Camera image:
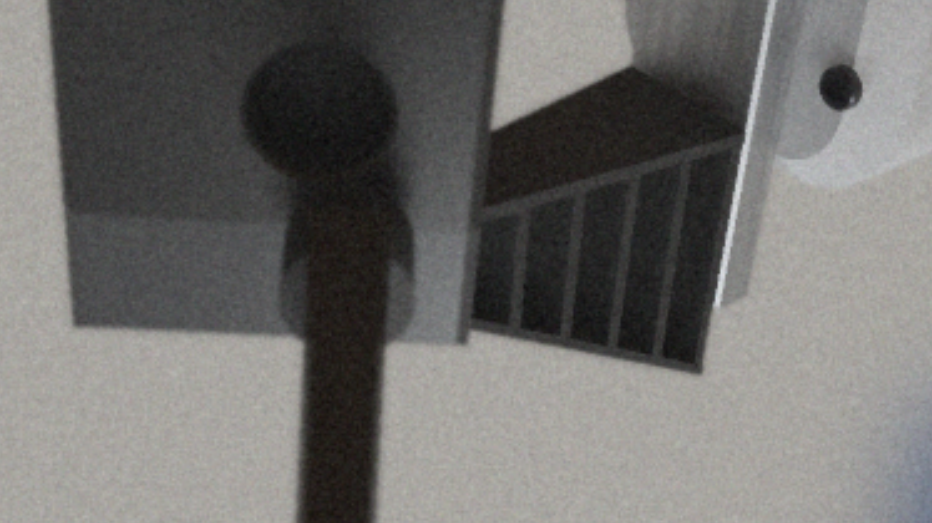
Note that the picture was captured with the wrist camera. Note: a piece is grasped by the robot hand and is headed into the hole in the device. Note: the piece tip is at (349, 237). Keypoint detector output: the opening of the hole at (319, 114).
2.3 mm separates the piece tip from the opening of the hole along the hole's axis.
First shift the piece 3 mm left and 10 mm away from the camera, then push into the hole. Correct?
No. That move goes the wrong way. Shift the piece 3 mm left and 10 mm towards the camera. Then push it straight in.

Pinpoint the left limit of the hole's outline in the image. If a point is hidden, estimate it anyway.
(245, 108)

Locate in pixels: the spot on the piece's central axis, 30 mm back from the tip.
(337, 493)

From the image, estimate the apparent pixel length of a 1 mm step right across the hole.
12.9

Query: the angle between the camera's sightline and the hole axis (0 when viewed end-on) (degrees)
28.2 deg

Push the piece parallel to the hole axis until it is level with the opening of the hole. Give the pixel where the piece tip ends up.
(350, 222)

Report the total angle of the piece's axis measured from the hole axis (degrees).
0.0 deg
